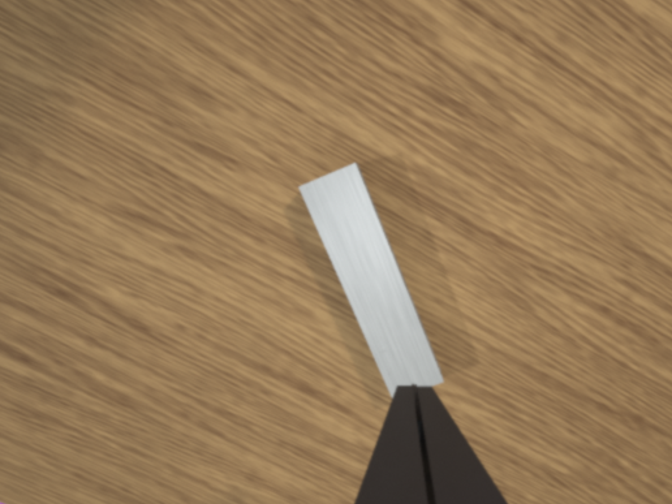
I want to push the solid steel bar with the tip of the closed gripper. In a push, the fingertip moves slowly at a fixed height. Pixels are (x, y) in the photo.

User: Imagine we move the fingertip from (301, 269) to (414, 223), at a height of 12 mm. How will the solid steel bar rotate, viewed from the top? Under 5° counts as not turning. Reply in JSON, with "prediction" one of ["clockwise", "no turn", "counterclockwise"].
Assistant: {"prediction": "clockwise"}
